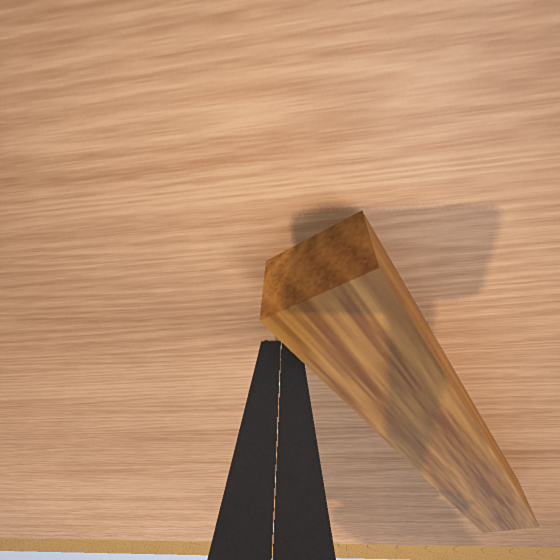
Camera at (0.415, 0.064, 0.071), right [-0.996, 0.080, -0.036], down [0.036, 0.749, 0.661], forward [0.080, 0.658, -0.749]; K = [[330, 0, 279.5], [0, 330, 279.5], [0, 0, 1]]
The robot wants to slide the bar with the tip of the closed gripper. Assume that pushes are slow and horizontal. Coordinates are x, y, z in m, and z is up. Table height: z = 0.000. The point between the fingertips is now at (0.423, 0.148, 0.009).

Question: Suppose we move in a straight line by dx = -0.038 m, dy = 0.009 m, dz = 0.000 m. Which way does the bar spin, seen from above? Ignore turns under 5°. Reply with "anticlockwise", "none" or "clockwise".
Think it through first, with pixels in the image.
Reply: The push goes from (280, 352) to (403, 368).
In the image, it goes mostly right.
The center of mass is at (446, 436). Projected to the push's height, it's at (445, 432).
The push's line passes above the center of mass.
Pushing right, above the center of mass, turns it clockwise.
Answer: clockwise

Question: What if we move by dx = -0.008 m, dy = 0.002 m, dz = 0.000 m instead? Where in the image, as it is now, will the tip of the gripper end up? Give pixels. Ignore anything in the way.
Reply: (308, 356)

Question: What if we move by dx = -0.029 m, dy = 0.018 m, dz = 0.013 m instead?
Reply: (379, 422)

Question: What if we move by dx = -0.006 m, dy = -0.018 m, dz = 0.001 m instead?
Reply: (298, 314)

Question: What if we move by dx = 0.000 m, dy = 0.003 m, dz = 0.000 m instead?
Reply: (281, 358)
